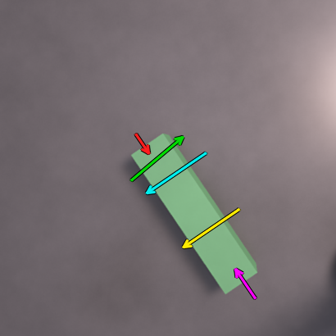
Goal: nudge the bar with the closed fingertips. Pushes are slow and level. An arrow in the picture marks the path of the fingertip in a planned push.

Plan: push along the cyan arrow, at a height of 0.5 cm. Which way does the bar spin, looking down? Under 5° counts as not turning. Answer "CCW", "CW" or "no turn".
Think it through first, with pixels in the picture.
The push goes from [205, 153] to [147, 193].
In the picture, it goes mostly left.
The center of mass is at [196, 211].
The push's line passes above the center of mass.
Pushing left, above the center of mass, turns it counterclockwise.
Answer: CCW
